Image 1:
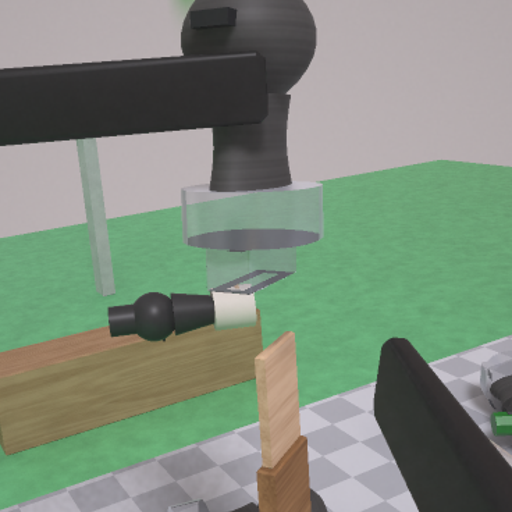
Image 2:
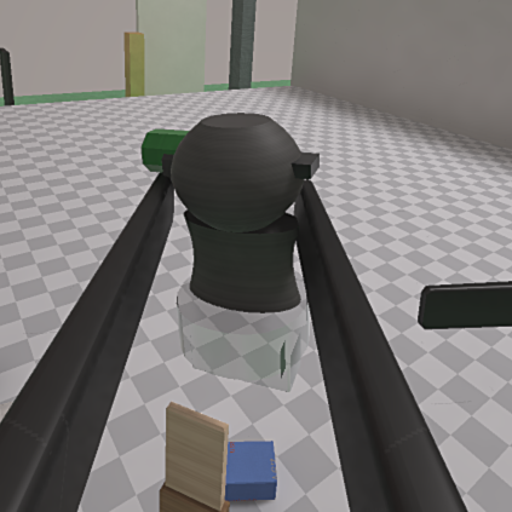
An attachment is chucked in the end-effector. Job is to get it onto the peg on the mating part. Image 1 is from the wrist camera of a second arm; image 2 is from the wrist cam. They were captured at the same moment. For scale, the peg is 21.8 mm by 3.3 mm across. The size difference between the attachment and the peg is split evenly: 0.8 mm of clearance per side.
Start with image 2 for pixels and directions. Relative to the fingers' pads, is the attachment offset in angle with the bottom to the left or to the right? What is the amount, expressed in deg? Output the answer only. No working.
Right, 6°

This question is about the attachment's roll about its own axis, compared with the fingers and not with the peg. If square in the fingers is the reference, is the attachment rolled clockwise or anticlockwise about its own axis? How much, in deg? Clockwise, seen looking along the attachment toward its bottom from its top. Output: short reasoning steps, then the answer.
Across its bottom, its midline runs from (201, 354) to (295, 377)
Square in the fingers, that would run from (195, 367) to (297, 362)
So it's rolled about 22° clockwise
Answer: Clockwise, 22°

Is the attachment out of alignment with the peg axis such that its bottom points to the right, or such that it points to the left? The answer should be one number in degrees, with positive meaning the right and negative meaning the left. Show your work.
Bottom at (246, 365)
50 mm back along its center line: (240, 215)
If it were straight, that would be at (257, 219)
The difference has a component of 16.8 px to the left
At about 3.61 px/mm, that's 16.8 / 3.61 = 4.7 mm
Its top leans asin(4.7 / 50) = 5° that way, so its bottom points to the right
Answer: 5

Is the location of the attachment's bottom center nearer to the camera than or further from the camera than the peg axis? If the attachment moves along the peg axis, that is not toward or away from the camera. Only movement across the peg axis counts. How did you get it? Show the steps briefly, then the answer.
Image 2: bottom at (246, 365), peg at (197, 414)
Image 1: bottom at (254, 281), peg at (275, 342)
Let g be the gap along the axis, d the offset away from image 2's camera, and s the offset to the right in image 2
s ≈ 15.0 mm
In image 2 it looks 12.3 mm out along the axis: 0.66 g + 0.75 d - 0.05 s = 12.3
In image 1 it looks 17.0 mm out along the axis: 0.93 g - 0.02 d - 0.37 s = 17.0
Solving: g = 24.2 mm, d = -3.9 mm
Answer: Nearer

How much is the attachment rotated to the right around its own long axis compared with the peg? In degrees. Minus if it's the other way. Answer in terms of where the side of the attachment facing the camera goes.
1

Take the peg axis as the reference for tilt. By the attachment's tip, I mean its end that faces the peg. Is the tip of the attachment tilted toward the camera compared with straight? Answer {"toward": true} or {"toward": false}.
{"toward": true}
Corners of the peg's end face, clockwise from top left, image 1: (258, 355), (286, 330), (291, 331), (263, 355)
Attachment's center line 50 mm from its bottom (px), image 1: (250, 93)
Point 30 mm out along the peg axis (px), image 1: (268, 246)
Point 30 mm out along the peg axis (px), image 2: (199, 339)
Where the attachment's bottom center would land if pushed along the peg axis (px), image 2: (242, 425)
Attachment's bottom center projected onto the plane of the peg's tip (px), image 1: (260, 363)
